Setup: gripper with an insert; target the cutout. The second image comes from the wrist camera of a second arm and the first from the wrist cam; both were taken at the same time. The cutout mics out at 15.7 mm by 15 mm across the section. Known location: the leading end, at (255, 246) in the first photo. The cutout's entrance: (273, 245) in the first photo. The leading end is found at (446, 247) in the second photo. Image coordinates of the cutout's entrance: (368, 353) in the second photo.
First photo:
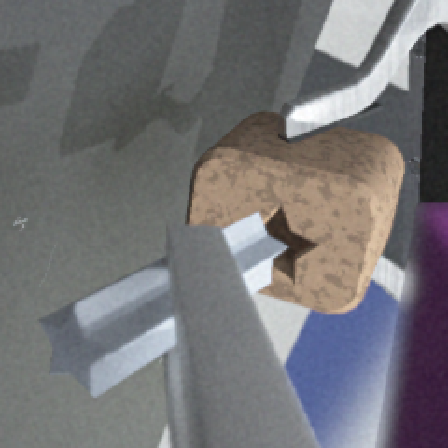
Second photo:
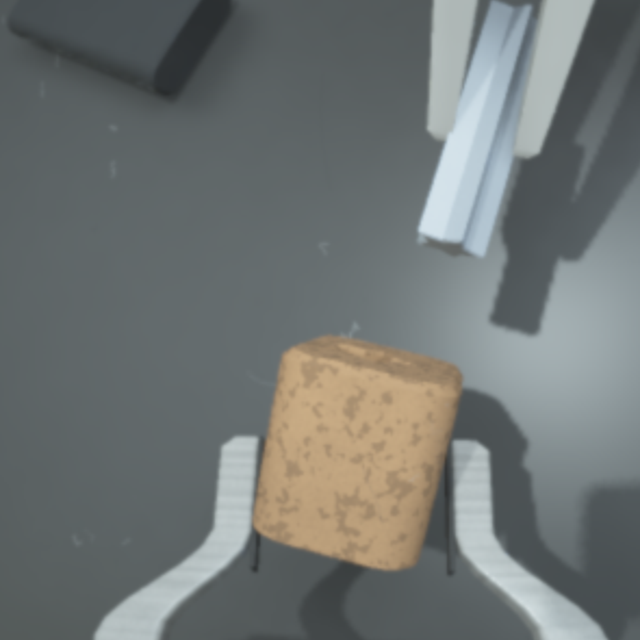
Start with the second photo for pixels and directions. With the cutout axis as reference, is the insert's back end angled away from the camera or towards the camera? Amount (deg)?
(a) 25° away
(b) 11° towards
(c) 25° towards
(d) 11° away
d
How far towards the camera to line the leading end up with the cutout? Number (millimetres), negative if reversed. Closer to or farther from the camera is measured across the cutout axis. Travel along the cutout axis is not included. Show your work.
The second photo: leading end at (446, 247), cutout at (368, 353)
The first photo: leading end at (255, 246), cutout at (273, 245)
Let g be the gap along the axis, d the offset away from the second photo's camera, and s the offset to the right in the second photo
s ≈ 9.3 mm
In the second photo it looks 21.0 mm out along the axis: 0.99 g + 0.13 d = 21.0
In the first photo it looks -2.4 mm across the axis (right is positive): -0.89 d - 0.46 s = -2.4
Solving: g = 21.5 mm, d = -2.1 mm
Answer: -2.1
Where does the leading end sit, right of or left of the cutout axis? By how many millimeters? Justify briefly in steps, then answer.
Leading end at (446, 247), cutout at (368, 353)
Gap along the axis ≈ 21.5 mm
Pushed straight in, it lands at (419, 366)
Its miss has a component of 52.3 px right
Scale that way ≈ 5.63 px/mm
Offset = 52.3 / 5.63 = 9.3 mm
Answer: 9.3 mm right
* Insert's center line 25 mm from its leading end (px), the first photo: (177, 290)
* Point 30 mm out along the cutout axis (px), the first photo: (225, 313)
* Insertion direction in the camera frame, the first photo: [0.45, -0.31, 0.84]
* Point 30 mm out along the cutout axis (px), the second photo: (404, 190)
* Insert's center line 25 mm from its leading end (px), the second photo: (484, 123)
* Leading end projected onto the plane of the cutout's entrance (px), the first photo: (286, 204)
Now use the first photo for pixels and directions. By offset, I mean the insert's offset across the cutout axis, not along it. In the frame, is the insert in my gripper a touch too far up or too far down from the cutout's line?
up
